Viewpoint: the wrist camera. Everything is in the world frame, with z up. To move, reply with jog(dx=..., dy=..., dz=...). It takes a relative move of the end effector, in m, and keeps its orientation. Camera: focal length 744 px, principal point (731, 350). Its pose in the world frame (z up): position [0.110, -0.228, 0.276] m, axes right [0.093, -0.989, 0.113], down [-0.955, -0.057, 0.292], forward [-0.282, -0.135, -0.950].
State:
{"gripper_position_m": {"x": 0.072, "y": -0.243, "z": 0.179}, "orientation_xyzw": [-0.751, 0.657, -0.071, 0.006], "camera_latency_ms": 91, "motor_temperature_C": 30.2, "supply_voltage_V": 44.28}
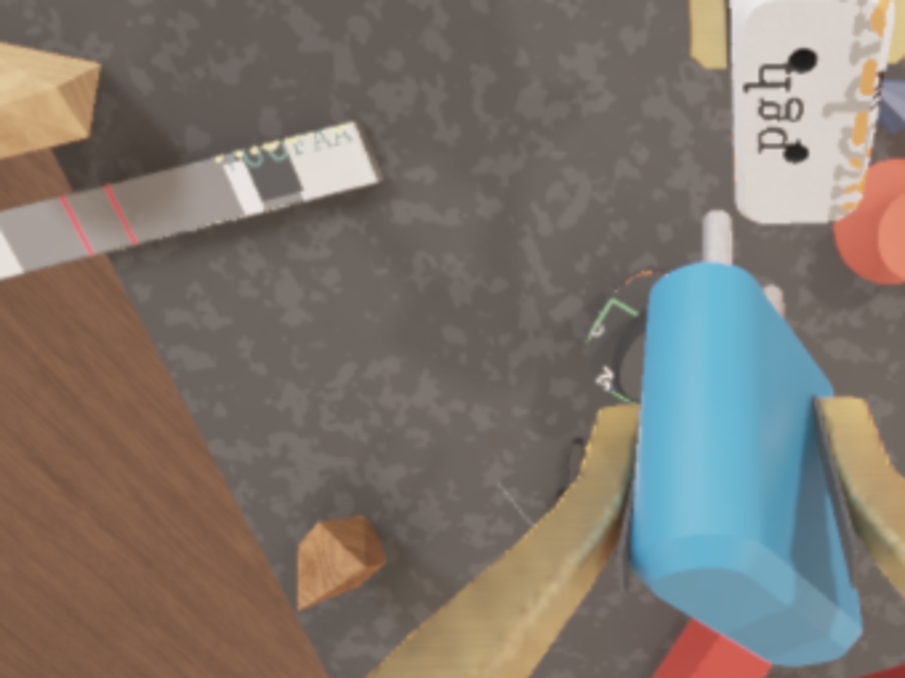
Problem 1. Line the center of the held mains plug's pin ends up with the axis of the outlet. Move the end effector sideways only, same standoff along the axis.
jog(dx=0.011, dy=-0.008, dz=0.009)
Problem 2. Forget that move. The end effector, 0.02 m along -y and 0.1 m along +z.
jog(dx=0.000, dy=-0.020, dz=0.100)
